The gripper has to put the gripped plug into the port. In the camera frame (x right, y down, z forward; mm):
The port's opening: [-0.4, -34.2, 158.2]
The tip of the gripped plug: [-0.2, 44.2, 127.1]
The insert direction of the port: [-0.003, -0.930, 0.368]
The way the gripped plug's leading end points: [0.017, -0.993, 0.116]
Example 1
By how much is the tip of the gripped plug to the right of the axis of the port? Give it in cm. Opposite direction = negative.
-0.01
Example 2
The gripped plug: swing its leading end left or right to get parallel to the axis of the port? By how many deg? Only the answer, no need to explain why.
Left, 1°
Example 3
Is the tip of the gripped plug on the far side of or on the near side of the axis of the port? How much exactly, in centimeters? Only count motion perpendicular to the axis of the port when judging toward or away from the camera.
0.00 cm
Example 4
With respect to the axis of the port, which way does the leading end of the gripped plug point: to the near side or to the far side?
Near side
